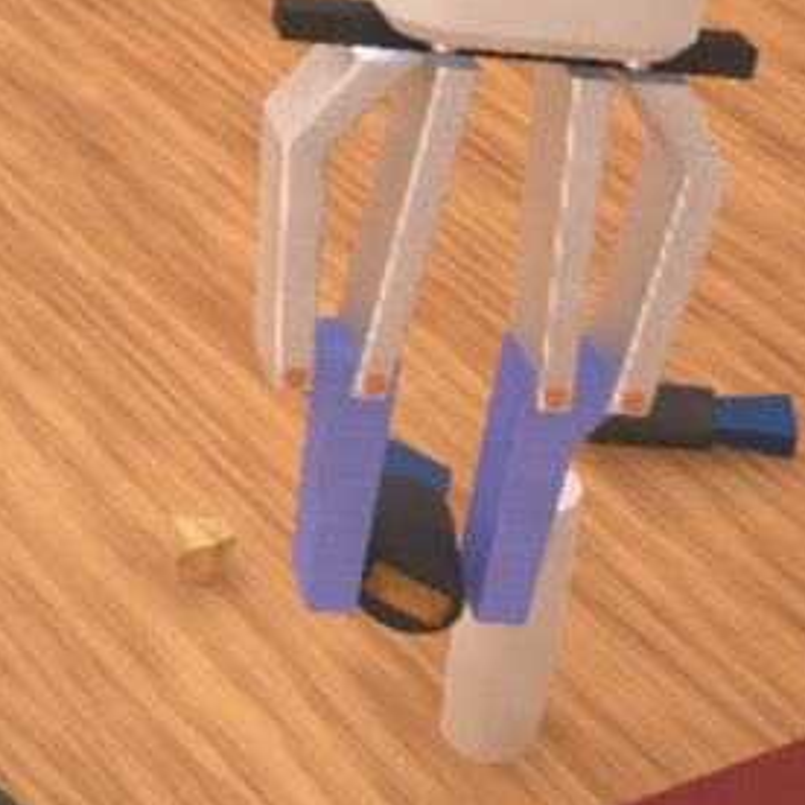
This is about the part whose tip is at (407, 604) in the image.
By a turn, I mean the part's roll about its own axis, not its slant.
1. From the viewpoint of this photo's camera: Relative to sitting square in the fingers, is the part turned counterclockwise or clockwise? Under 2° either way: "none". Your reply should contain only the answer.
Clockwise
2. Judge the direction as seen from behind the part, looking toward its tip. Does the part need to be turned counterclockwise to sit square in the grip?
No
